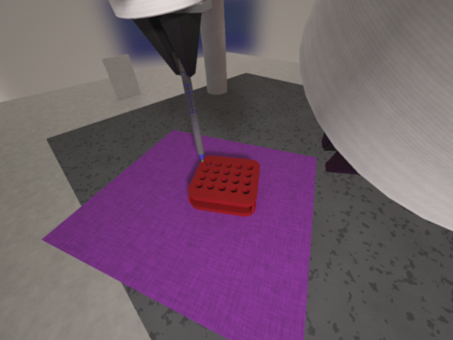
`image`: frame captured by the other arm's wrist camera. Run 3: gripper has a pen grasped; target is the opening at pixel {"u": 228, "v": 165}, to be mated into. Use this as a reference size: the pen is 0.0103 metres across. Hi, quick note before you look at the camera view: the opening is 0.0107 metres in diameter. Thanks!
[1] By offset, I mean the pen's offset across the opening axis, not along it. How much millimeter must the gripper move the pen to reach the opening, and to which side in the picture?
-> 40.4 mm to the right
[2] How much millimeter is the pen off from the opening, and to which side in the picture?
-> 40.4 mm to the left
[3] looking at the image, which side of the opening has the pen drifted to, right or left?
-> left
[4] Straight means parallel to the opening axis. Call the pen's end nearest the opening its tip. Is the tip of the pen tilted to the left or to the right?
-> The tip is tilted to the right.
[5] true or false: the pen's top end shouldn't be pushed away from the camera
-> false
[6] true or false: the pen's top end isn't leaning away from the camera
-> true
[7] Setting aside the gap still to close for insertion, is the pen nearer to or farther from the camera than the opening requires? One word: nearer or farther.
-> farther
